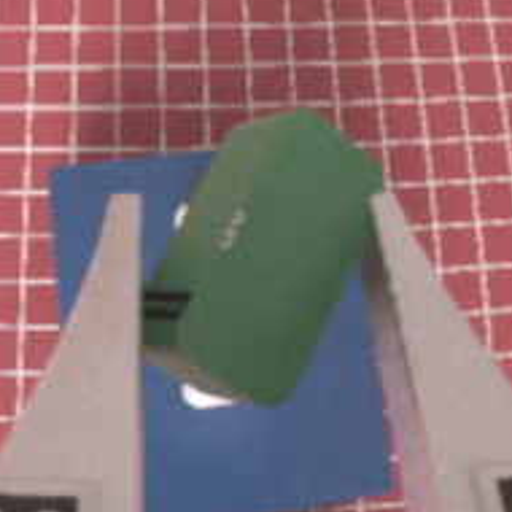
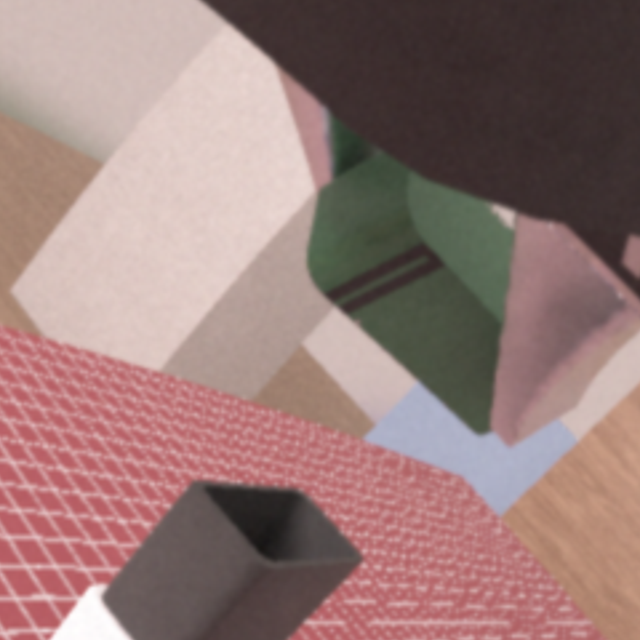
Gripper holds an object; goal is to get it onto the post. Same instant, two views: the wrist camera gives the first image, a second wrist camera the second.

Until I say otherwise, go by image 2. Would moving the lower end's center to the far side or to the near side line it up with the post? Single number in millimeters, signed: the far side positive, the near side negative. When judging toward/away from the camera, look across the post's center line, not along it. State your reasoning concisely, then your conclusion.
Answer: Image 2: lower end at [407, 313], post at [285, 523]
Image 1: lower end at [230, 258], post at [244, 264]
Let g be the gap along the axis, d the offset away from image 2's camera, and s the offset to the right in image 2
s ≈ -7.2 mm
In image 2 it looks 30.3 mm out along the axis: 0.95 g + 0.31 d + 0.01 s = 30.3
In image 1 it looks -2.1 mm across the axis (right is positive): -0.78 d + 0.62 s = -2.1
Solving: g = 33.0 mm, d = -3.0 mm
Answer: 3.0
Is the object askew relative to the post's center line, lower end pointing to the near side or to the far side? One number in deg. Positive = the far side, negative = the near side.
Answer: 23
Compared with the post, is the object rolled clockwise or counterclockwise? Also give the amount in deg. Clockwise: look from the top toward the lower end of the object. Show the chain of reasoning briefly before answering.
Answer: Across its lower end, its midline runs from [310, 222] to [488, 393]
Matched to the post, that would run from [319, 302] to [476, 323]
So it's rolled about 35° clockwise
Answer: 35 degrees clockwise
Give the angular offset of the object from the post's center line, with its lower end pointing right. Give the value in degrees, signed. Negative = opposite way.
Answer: -19
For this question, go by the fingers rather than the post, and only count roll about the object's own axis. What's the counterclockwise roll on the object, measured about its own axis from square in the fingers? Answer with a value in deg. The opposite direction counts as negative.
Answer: -31
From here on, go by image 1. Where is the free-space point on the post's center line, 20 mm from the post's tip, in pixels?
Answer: [255, 238]
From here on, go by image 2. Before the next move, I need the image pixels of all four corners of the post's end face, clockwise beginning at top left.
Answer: [185, 478], [302, 488], [368, 561], [263, 568]
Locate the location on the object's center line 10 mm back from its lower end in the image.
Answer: [473, 283]
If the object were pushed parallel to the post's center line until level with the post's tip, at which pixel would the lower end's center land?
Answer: [241, 494]
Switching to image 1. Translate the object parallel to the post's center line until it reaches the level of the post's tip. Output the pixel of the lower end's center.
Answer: [216, 298]
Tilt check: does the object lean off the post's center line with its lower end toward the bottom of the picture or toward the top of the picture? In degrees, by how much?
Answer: 11 degrees up
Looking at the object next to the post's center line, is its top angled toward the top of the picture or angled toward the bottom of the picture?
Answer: down
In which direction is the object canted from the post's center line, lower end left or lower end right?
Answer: left
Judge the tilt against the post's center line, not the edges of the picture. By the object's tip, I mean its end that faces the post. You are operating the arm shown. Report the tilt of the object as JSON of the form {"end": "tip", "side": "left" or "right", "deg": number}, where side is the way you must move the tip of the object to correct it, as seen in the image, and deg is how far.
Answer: {"end": "tip", "side": "right", "deg": 28}
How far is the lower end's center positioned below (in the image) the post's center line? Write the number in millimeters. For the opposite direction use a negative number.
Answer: 5.9
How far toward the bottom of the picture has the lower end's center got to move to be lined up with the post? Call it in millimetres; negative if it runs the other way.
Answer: -5.9
